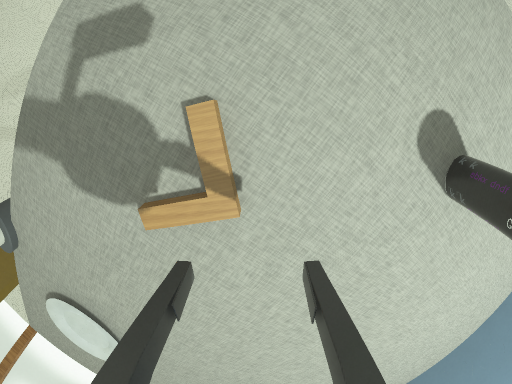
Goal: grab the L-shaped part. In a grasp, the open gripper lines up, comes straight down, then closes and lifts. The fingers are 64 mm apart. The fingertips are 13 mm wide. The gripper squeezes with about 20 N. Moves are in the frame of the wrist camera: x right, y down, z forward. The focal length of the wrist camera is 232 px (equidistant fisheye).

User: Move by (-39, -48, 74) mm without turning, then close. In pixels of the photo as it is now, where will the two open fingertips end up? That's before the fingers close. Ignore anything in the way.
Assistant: (172, 189) and (241, 188)

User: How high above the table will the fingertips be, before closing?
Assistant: 5 mm

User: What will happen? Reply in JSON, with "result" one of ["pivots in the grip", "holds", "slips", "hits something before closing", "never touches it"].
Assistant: {"result": "holds"}

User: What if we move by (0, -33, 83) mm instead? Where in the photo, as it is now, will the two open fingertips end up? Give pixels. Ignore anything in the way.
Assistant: (215, 206) and (285, 205)

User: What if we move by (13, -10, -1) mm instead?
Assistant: (214, 254) and (326, 252)

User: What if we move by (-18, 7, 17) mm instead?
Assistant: (175, 269) and (270, 272)

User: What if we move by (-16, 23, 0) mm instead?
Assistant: (171, 302) and (274, 306)

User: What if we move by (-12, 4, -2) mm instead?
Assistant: (173, 276) and (282, 278)

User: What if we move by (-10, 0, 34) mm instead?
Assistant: (191, 254) and (279, 254)

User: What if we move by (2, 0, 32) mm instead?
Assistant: (206, 255) and (296, 255)

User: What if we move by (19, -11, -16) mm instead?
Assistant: (219, 261) and (345, 257)
